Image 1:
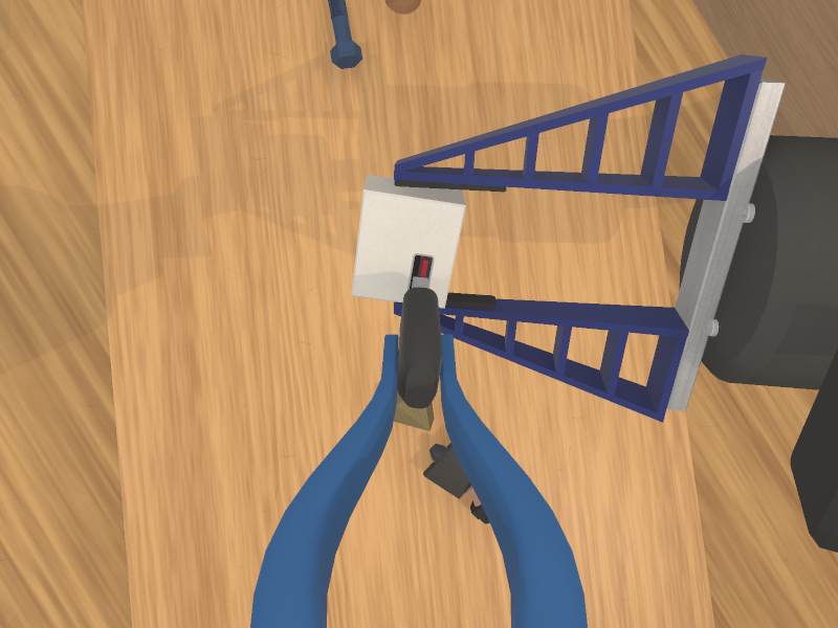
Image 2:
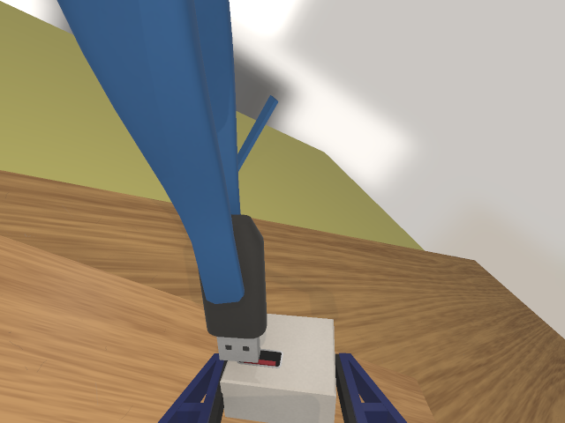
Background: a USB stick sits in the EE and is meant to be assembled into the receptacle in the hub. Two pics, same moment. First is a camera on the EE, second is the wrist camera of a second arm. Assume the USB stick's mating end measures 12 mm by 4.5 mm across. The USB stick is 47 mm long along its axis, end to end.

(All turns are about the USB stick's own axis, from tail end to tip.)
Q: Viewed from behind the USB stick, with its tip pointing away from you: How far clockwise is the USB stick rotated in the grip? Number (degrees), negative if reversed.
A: 7
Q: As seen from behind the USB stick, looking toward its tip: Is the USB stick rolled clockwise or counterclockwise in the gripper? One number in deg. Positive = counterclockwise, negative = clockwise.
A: -7
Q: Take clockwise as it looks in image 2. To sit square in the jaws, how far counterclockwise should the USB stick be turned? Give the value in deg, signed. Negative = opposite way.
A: 7
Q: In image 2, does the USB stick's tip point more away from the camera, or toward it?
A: Away
